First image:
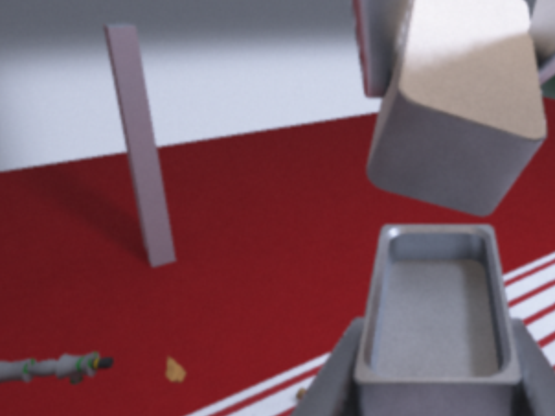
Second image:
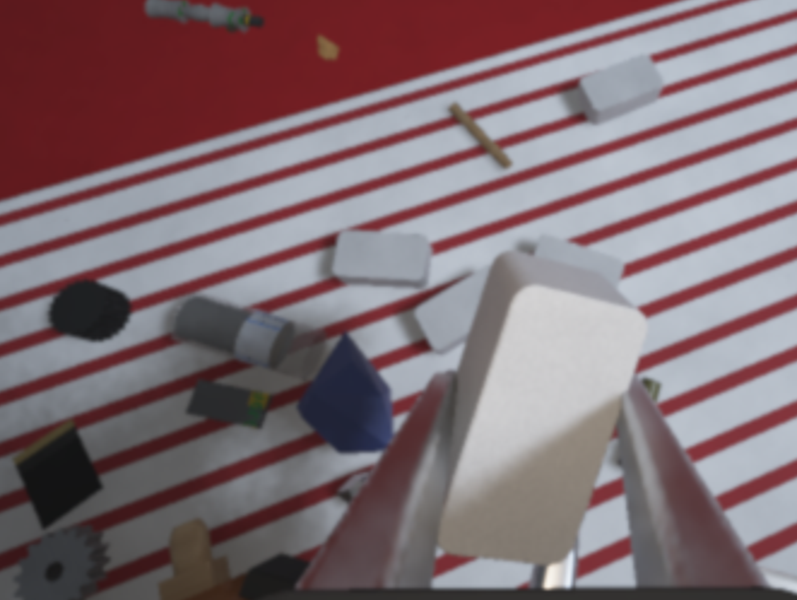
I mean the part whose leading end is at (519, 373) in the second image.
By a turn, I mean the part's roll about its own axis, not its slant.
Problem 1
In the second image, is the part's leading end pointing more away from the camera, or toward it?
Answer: Away
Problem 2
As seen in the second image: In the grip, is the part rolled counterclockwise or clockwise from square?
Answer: Clockwise
